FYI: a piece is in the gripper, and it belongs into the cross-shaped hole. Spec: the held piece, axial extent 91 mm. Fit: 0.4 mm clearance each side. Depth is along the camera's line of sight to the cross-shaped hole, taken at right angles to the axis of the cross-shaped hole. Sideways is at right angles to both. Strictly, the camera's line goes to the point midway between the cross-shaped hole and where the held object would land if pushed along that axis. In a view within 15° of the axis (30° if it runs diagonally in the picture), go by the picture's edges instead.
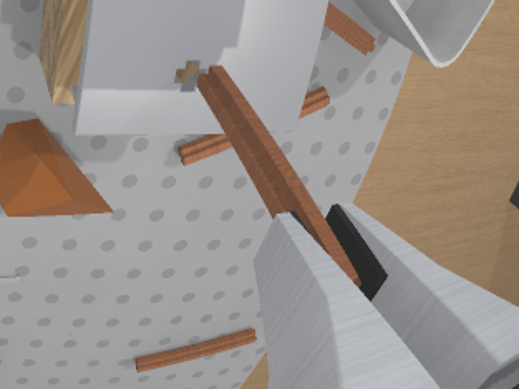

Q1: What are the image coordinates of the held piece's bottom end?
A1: (211, 79)
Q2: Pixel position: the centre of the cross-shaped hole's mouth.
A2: (190, 76)
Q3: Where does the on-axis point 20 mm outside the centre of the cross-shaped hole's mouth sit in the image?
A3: (212, 103)
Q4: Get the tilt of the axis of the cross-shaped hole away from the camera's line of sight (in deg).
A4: 34
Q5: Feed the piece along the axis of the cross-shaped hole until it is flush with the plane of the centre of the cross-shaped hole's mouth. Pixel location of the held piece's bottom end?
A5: (200, 66)
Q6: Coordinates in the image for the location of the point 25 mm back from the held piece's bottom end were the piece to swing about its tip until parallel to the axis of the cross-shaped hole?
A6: (242, 115)
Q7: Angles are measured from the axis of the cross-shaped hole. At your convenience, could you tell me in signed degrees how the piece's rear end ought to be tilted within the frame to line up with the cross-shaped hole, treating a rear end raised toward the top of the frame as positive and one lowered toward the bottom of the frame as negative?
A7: +4°
